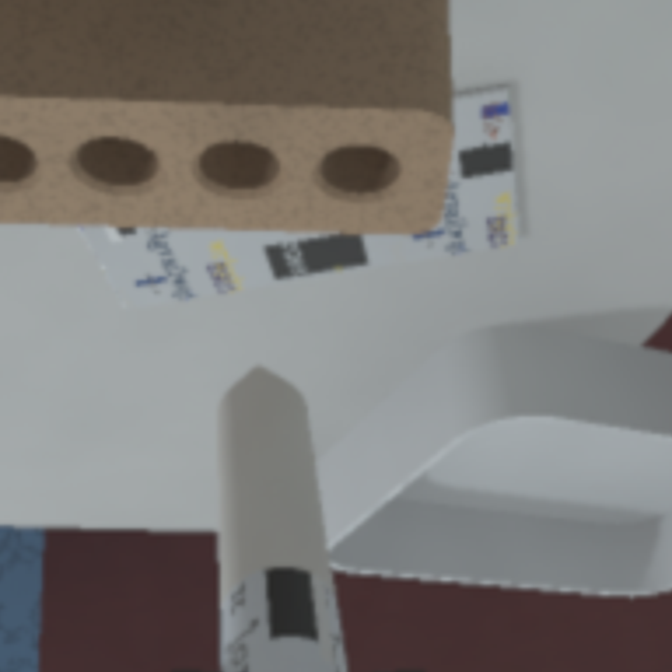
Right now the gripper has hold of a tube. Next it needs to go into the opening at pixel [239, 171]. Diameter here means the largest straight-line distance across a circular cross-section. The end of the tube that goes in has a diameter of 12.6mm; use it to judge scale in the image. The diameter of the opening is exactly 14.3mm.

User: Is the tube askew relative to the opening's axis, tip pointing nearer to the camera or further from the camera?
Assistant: further

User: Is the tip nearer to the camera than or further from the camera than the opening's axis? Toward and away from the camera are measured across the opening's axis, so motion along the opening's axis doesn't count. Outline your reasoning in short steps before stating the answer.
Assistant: Tip at (259, 375), opening at (239, 171)
Gap along the axis ≈ 45.9 mm
Pushed straight in, it lands at (275, 133)
Its miss has a component of 40.3 px nearer to the camera
Scale that way ≈ 3.61 px/mm
Offset = 40.3 / 3.61 = 11.2 mm
Answer: nearer

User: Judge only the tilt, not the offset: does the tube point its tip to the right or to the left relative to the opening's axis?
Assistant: left
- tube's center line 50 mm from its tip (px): (277, 596)
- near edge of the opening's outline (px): (240, 145)
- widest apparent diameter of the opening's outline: 82 px
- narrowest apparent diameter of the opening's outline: 49 px
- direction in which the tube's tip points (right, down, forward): [-0.13, -0.37, 0.92]
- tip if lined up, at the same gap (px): (218, 408)
